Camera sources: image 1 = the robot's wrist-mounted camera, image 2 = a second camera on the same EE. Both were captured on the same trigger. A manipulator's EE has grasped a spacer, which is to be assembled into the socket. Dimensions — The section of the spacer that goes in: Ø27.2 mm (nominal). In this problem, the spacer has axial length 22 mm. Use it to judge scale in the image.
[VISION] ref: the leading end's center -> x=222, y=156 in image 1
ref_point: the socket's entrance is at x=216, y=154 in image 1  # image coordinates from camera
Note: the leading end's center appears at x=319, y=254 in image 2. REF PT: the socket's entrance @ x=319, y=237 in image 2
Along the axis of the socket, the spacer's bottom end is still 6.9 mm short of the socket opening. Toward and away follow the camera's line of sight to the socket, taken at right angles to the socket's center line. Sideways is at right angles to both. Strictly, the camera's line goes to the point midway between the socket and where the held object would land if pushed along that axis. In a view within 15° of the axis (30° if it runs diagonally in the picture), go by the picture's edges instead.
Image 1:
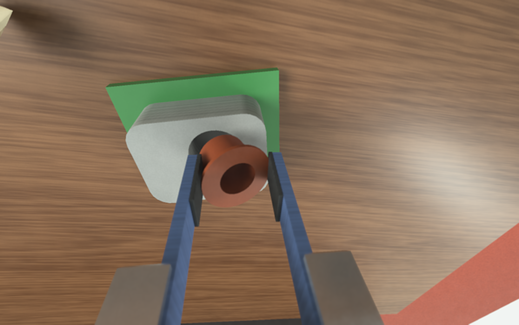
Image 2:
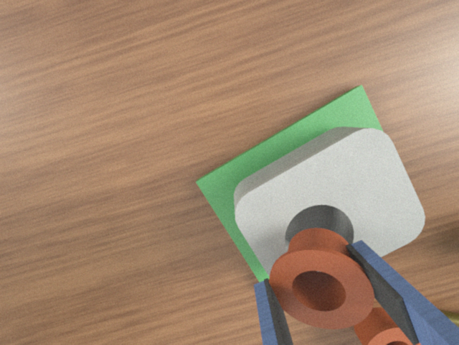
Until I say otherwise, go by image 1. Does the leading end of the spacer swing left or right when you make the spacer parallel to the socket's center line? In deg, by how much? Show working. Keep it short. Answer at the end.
Leading end at x=222, y=156
20 mm back along its center line: x=236, y=177
If it were straight, that would be at x=221, y=180
The difference has a component of 15.1 px right
At about 2.03 px/mm, that's 15.1 / 2.03 = 7.4 mm
Its rear end leans asin(7.4 / 20) = 22° that way, so its leading end points left
Answer: Right, 22 deg

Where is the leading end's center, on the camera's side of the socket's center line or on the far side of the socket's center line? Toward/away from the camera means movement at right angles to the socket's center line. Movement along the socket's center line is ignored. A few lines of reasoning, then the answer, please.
Image 1: leading end at x=222, y=156, socket at x=216, y=154
Image 2: leading end at x=319, y=254, socket at x=319, y=237
Let g be the gap along the axis, d the offset away from image 1's camera, and s the offset to the right in image 1
s ≈ 3.5 mm
In image 1 it looks 0.8 mm out along the axis: 0.58 g + 0.82 d - 0.02 s = 0.8
In image 2 it looks 5.6 mm out along the axis: 0.53 g - 0.8 d - 0.29 s = 5.6
Solving: g = 6.8 mm, d = -3.8 mm
Answer: Camera's side

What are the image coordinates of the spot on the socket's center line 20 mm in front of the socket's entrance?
x=214, y=176

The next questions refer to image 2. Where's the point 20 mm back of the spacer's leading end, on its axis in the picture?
x=318, y=288

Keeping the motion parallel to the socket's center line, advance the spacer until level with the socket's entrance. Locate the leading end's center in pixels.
x=314, y=246

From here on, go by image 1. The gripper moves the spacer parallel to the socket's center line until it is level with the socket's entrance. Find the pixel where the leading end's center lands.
x=222, y=149

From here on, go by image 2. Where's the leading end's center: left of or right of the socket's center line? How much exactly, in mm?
Left, 4.5 mm

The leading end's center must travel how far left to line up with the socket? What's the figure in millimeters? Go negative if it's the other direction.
-4.5
